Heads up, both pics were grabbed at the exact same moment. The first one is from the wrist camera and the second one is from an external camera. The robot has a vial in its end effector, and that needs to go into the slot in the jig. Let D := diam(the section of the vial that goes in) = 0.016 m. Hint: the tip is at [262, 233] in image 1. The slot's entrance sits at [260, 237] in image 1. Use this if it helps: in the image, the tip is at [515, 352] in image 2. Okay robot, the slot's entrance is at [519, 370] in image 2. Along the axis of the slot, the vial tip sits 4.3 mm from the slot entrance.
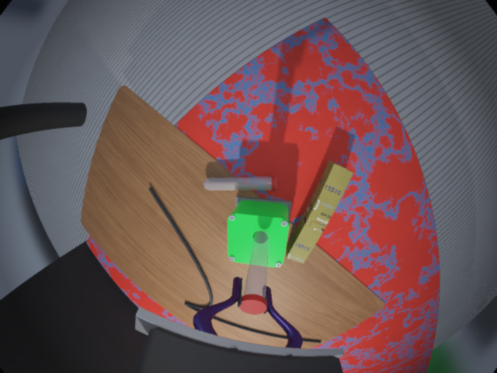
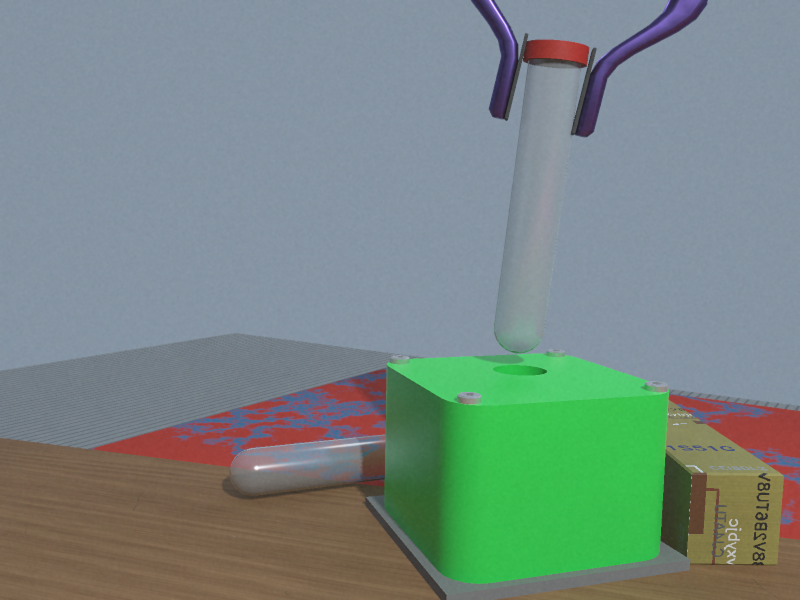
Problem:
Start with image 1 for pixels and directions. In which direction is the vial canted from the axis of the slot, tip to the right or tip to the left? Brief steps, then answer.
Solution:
Tip at [262, 233]
50 mm back along its center line: [258, 265]
If it were straight, that would be at [254, 261]
The difference has a component of 4.5 px to the right
At about 1.16 px/mm, that's 4.5 / 1.16 = 3.9 mm
Its back end leans asin(3.9 / 50) = 4° that way, so its tip points to the left
Answer: left
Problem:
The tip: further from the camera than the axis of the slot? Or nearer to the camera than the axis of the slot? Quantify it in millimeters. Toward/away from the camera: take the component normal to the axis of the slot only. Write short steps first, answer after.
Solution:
Image 1: tip at [262, 233], slot at [260, 237]
Image 2: tip at [515, 352], slot at [519, 370]
Let g be the gap along the axis, d the offset away from image 1's camera, and s the offset to the right in image 1
s ≈ 0.9 mm
In image 1 it looks -4.3 mm out along the axis: 0.51 g + 0.86 d = -4.3
In image 2 it looks 5.6 mm out along the axis: 0.98 g - 0.18 d + 0.06 s = 5.6
Solving: g = 4.3 mm, d = -7.5 mm
Answer: nearer, 7.5 mm
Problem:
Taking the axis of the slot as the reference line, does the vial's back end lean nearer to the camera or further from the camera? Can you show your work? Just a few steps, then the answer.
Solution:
Tip at [262, 233]
50 mm back along its center line: [258, 265]
If it were straight, that would be at [254, 261]
The difference has a component of 3.2 px further from the camera
At about 0.9 px/mm, that's 3.2 / 0.9 = 3.6 mm
Its back end leans asin(3.6 / 50) = 4° that way, so its tip points nearer to the camera
Answer: further
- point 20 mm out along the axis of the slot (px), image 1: [257, 246]
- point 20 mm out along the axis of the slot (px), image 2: [522, 306]
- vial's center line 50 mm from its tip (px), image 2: [536, 195]
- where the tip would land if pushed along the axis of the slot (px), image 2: [515, 365]
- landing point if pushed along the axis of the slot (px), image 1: [262, 231]
